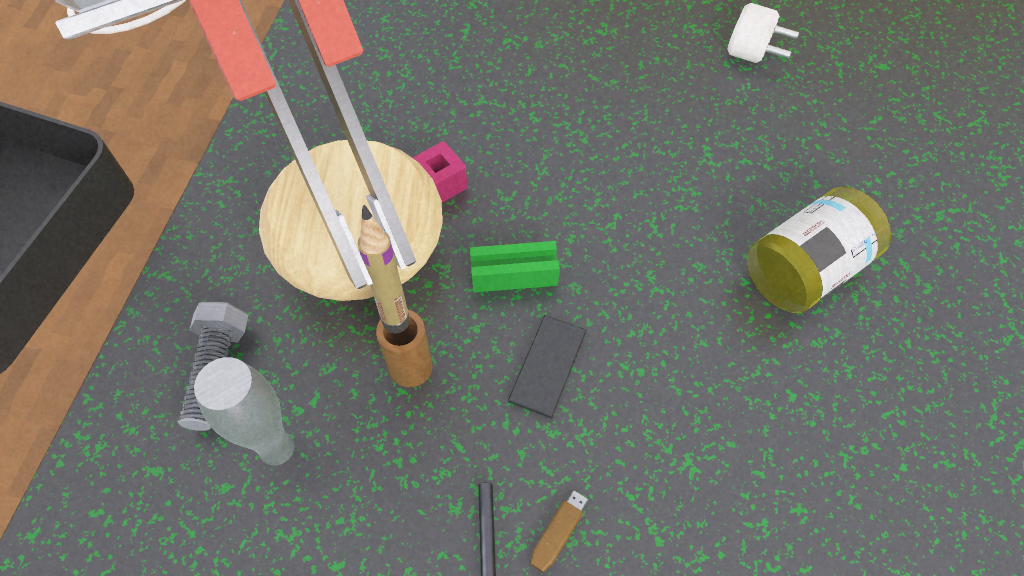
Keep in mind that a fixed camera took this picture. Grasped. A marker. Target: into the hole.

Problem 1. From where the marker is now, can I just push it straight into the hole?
Yes. It's lined up and straight, so slide it straight in.
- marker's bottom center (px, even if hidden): (396, 321)
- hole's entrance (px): (400, 330)
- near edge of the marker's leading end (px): (399, 331)
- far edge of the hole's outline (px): (396, 315)
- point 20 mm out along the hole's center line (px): (394, 310)
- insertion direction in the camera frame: [0.00, 0.48, 0.88]
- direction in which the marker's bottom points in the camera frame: [0.00, 0.48, 0.88]
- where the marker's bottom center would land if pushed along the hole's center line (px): (398, 329)
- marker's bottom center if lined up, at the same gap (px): (398, 322)
